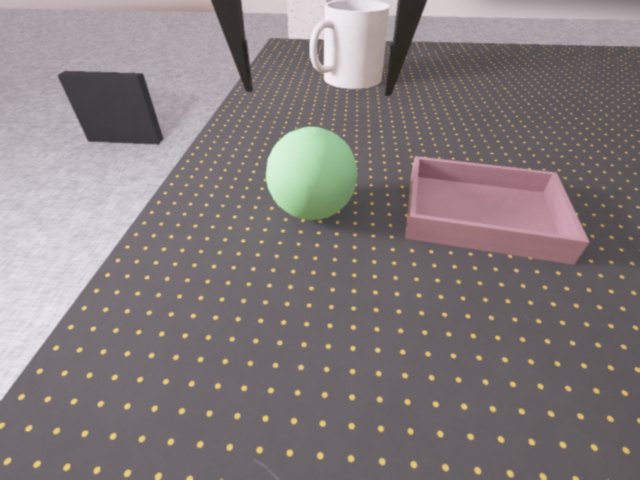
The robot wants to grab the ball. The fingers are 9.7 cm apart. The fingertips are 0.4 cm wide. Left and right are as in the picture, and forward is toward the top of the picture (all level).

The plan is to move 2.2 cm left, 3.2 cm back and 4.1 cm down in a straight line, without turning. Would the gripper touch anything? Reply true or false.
false
